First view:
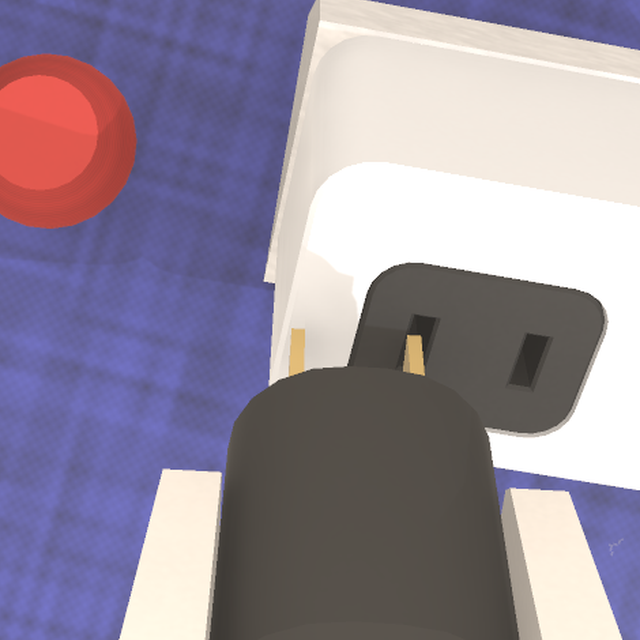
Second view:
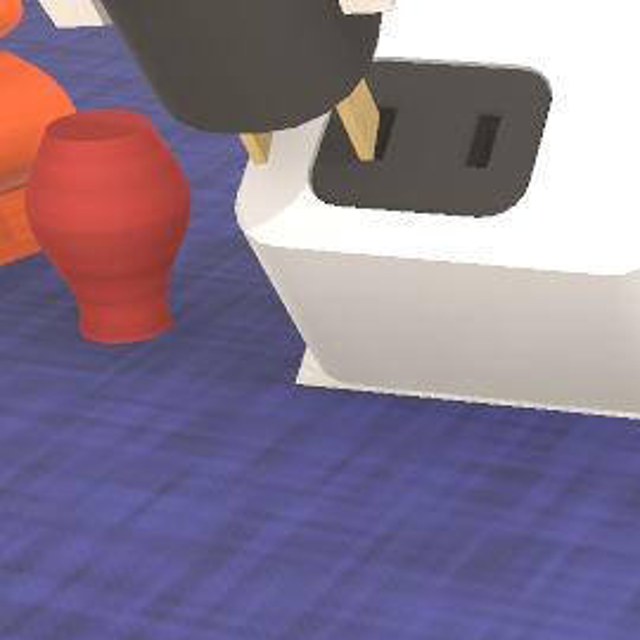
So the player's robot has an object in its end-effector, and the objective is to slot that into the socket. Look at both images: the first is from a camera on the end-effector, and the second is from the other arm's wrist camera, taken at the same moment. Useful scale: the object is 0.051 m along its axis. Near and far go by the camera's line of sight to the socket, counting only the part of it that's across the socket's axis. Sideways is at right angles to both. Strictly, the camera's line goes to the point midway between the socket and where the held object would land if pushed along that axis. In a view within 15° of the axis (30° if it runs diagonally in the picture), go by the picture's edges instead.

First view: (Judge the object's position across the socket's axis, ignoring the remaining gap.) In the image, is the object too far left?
Yes
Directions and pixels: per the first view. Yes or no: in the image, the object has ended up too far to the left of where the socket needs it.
Yes
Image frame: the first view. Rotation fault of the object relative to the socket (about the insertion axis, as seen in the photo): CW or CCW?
CCW
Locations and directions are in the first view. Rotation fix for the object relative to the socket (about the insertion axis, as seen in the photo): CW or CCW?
CW
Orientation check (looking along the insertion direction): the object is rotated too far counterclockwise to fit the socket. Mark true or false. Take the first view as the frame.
True
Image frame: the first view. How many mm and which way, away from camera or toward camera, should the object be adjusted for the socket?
1.7 mm away from the camera.
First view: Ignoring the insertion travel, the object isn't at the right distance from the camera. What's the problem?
It's too close to the camera.
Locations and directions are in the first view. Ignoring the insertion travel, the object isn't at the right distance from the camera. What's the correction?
Move it farther from the camera.
